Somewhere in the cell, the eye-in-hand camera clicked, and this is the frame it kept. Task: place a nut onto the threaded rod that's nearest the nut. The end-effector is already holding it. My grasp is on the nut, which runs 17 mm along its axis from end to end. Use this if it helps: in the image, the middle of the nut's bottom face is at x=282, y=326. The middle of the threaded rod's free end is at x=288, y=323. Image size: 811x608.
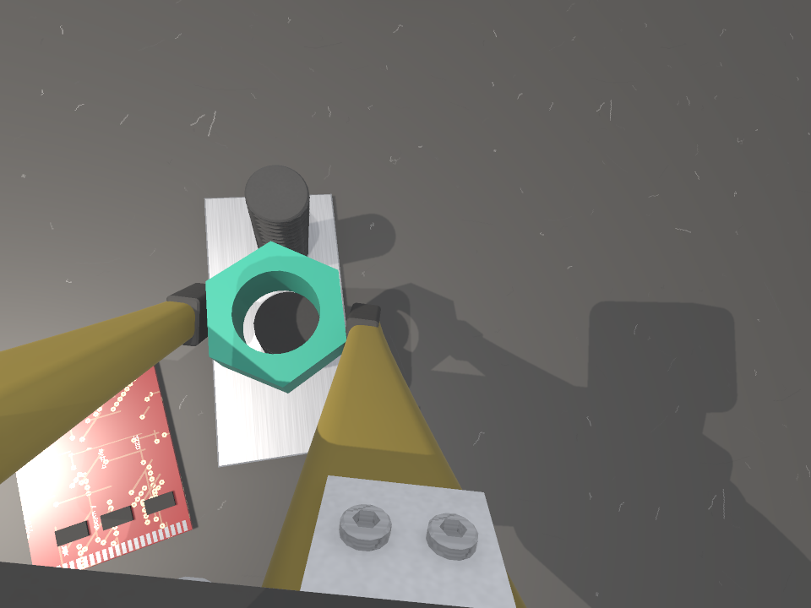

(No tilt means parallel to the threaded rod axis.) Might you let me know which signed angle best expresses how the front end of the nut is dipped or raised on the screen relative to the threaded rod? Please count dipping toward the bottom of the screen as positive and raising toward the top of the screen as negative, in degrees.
+2°

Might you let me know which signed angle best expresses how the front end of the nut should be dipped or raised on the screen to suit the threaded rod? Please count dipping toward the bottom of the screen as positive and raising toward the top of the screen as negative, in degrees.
-2°

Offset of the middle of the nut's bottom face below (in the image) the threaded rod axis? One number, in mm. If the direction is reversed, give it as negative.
2.1

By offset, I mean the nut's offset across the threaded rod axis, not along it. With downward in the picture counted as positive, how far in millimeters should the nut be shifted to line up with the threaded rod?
-2.1 mm

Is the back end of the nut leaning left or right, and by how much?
Left, 3°
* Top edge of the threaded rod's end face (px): x=290, y=293
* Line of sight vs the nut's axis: 14°
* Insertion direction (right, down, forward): [-0.20, 0.23, 0.95]
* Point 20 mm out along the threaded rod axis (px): x=285, y=308
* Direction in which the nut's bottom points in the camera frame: [-0.16, 0.26, 0.95]

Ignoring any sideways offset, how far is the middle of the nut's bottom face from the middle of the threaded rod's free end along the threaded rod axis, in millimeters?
Unclear when looking along the axis: about 3 to 19 mm. A look from the side would settle it.
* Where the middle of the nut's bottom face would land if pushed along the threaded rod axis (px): x=283, y=330
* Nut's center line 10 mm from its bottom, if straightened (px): x=280, y=319
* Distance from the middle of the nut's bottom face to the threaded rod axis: 2.4 mm
